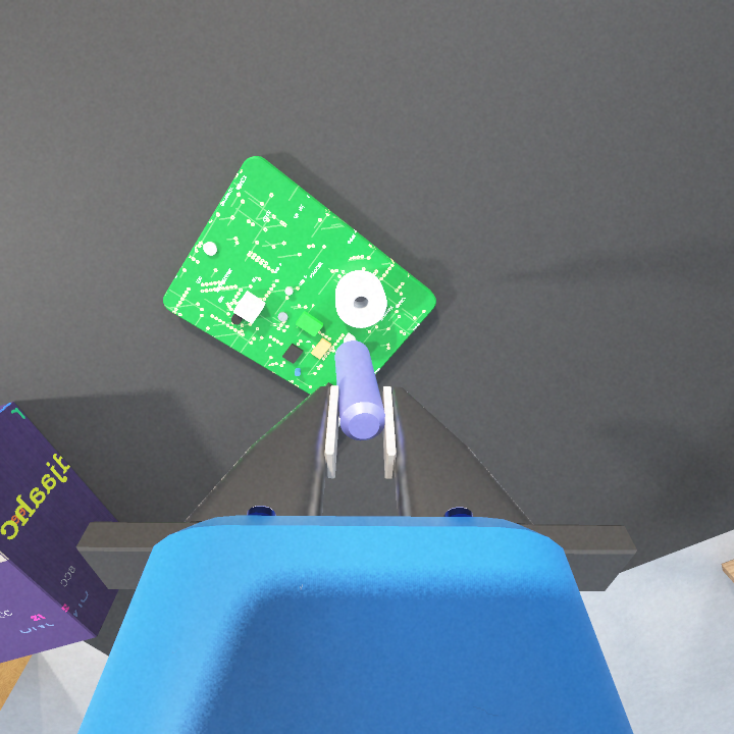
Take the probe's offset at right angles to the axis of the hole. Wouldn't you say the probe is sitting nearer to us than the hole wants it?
No

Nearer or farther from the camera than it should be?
farther

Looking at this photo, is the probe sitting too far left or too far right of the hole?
It's sitting too far left.

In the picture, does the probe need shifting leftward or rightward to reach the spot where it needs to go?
It needs shifting rightward.

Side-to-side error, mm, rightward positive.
-7 mm

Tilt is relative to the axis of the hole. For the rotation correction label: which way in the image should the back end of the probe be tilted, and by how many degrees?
Left, 2°

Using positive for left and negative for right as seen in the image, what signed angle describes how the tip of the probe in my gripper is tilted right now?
2°

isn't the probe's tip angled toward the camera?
no

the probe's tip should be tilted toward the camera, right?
yes

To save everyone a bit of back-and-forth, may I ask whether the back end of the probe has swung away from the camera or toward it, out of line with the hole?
Toward
